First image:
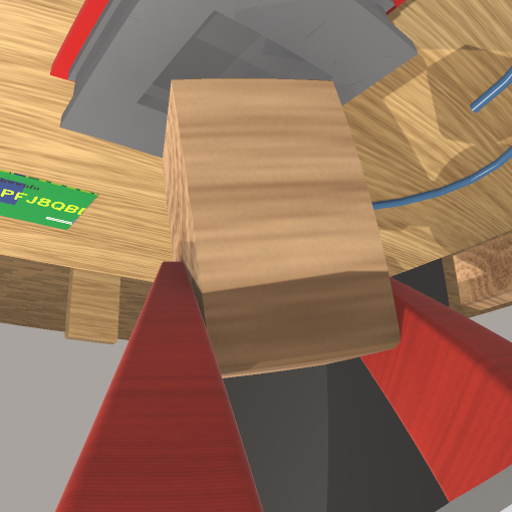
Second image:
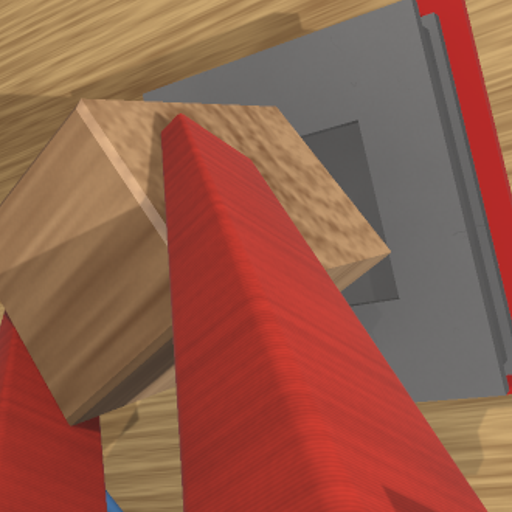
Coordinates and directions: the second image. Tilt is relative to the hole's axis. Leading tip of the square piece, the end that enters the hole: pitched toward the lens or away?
Toward the lens
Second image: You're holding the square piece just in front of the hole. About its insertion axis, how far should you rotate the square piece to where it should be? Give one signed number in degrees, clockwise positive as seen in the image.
+26°
